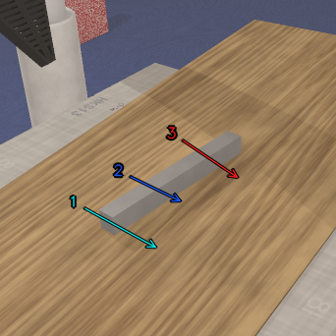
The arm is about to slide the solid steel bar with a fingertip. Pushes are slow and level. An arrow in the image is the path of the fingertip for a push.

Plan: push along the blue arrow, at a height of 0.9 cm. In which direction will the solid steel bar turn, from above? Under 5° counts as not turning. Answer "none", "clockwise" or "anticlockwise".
anticlockwise
